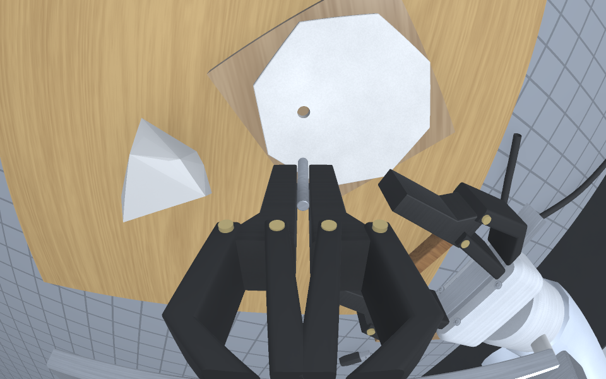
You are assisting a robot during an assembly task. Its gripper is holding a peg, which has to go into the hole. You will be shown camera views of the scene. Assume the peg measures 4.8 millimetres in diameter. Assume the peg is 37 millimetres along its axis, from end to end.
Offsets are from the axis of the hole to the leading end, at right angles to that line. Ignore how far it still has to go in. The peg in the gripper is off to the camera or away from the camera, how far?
Away from the camera, 16.0 mm.
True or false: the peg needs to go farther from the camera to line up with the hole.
False
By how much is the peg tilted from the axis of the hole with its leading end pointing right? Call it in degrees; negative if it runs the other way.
6.0
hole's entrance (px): [303, 112]
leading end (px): [303, 161]
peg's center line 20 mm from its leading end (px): [303, 183]
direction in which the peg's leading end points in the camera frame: [0.00, -0.53, 0.85]
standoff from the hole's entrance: 23.2 mm
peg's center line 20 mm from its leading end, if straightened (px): [308, 183]
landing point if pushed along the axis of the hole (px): [298, 142]
